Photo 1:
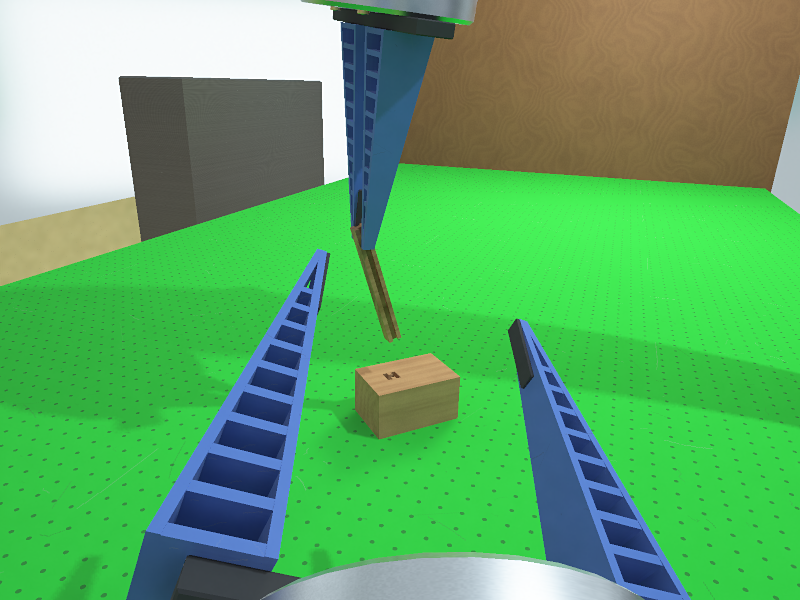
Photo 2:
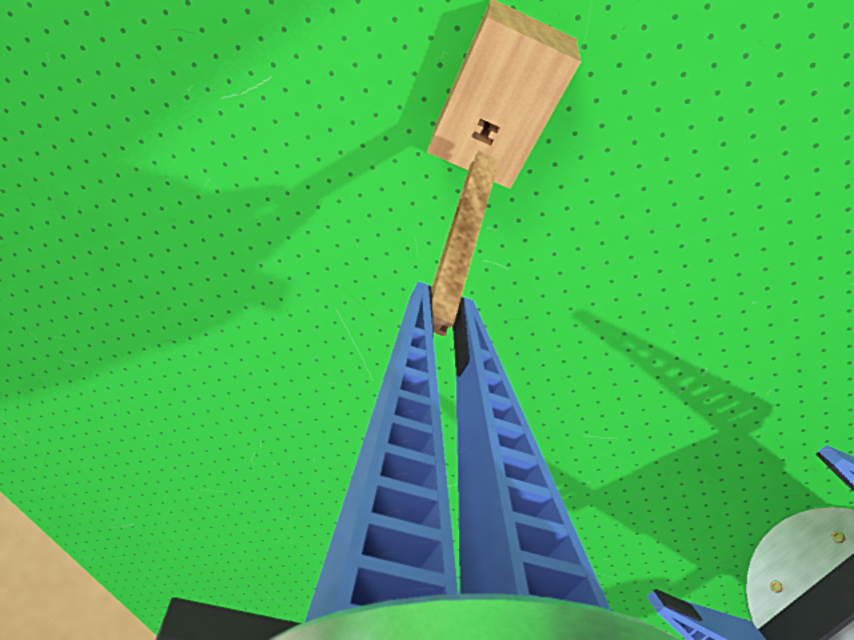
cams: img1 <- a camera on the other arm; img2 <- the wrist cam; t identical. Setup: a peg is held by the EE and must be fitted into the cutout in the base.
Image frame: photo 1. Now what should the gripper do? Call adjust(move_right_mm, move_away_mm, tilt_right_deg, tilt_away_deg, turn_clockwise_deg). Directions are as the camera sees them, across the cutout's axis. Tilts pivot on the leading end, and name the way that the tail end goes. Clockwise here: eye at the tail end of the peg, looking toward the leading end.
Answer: adjust(-0.4, 1.0, 15, 7, -1)
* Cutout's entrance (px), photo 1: [391, 375]
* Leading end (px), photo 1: [392, 337]
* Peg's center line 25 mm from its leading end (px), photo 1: [381, 300]
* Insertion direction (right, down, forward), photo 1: [-0.02, 0.94, 0.35]
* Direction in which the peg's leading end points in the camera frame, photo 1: [0.25, 0.86, 0.45]
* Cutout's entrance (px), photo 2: [485, 132]
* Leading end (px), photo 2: [484, 162]
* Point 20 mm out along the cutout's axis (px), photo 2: [482, 154]
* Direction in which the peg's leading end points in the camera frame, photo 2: [0.25, -0.77, 0.58]
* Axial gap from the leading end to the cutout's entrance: 25.1 mm
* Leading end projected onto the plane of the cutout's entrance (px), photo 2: [488, 133]
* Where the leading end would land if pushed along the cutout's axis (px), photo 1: [392, 376]
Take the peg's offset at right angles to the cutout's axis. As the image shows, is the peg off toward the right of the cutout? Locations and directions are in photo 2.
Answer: Yes
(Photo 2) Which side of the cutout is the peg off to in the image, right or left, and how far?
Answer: Right, 1.0 mm
